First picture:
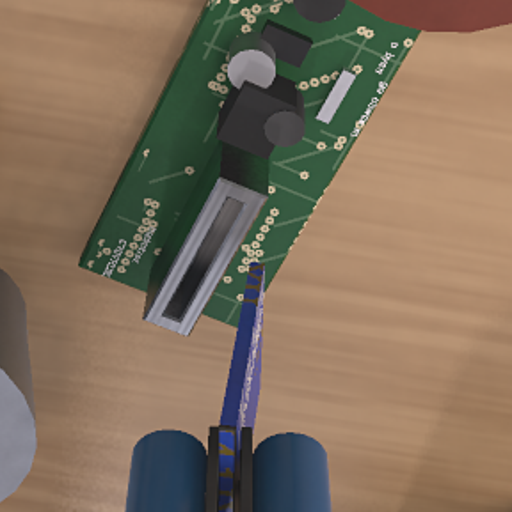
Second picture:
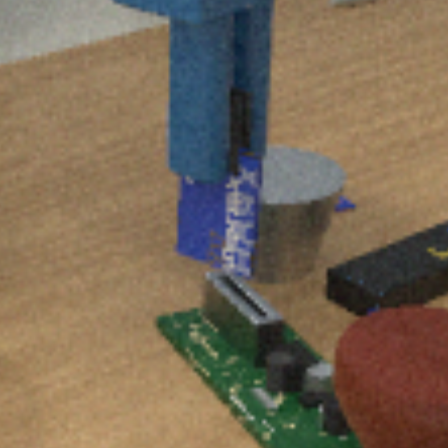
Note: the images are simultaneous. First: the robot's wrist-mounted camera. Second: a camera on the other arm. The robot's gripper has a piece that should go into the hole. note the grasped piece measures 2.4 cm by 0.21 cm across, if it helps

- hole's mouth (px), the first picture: (203, 261)
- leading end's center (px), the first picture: (255, 325)
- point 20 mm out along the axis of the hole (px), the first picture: (194, 346)
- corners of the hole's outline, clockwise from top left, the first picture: (228, 198), (244, 205), (179, 320), (164, 315)
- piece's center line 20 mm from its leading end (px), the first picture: (238, 426)
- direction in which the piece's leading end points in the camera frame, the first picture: [0.13, -0.49, 0.86]
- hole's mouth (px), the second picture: (243, 294)
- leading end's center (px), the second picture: (214, 264)
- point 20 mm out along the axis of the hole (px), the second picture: (246, 226)
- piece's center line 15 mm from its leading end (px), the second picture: (217, 209)
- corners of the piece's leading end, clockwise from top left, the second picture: (176, 252), (181, 250), (254, 277), (249, 279)
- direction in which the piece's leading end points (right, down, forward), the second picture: [-0.03, 0.92, 0.40]
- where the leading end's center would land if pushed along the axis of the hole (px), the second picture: (213, 301)
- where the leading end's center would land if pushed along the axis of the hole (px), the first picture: (256, 280)
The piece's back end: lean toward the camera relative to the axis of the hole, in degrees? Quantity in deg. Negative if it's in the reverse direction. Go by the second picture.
-6
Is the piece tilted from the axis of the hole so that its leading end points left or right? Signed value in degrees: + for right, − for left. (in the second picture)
-1
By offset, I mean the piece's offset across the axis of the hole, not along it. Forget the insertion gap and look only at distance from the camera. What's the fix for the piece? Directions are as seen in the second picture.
Move it away from the camera.
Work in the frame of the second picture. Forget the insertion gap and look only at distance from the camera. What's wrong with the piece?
Too close to the camera.
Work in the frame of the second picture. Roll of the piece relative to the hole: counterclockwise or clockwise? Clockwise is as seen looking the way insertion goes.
counterclockwise
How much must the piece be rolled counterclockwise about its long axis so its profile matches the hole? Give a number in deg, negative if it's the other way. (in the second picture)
-24
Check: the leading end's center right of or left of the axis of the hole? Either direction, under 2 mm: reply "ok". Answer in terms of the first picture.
right
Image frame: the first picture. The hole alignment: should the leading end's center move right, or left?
left
